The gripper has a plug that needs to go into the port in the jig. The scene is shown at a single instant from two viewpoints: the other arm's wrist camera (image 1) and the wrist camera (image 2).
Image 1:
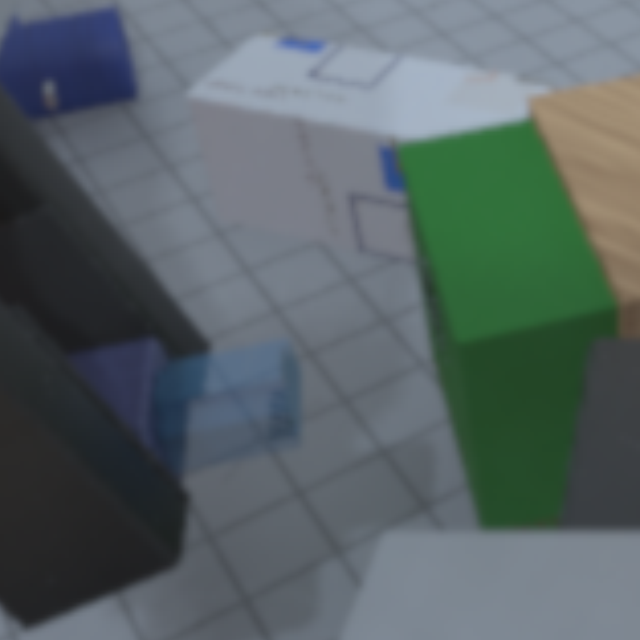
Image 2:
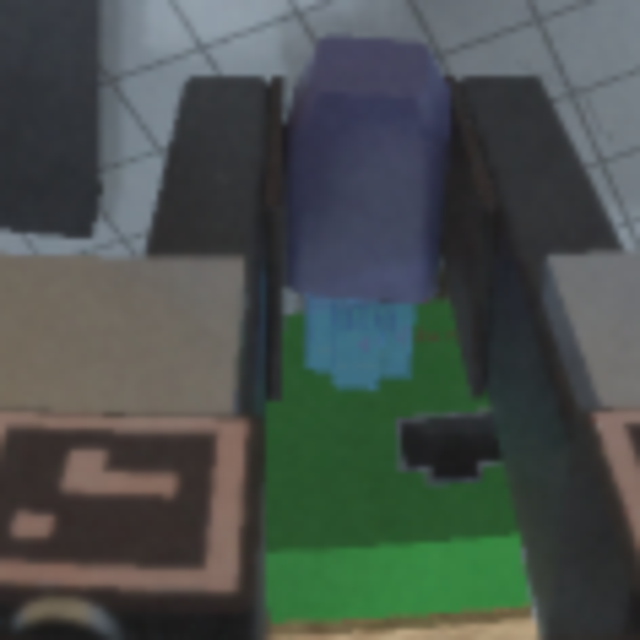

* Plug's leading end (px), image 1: (295, 391)
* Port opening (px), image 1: (432, 306)
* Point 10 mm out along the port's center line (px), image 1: (353, 324)
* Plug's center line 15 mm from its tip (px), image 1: (168, 418)
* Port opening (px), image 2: (452, 440)
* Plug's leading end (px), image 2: (359, 354)
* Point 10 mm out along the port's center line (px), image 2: (447, 392)
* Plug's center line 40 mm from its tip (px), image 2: (370, 66)
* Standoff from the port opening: 18 mm
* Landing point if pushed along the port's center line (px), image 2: (375, 444)
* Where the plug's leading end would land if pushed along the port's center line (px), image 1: (447, 356)
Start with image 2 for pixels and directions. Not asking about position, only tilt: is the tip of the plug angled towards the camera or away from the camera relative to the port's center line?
Towards
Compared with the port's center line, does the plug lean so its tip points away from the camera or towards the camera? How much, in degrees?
Towards, 4°
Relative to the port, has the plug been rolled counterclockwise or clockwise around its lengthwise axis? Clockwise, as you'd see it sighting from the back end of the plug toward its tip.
Clockwise
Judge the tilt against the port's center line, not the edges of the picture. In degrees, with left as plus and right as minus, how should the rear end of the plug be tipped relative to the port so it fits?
+8°
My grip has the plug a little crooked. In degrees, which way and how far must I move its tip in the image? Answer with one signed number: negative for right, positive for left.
-8°
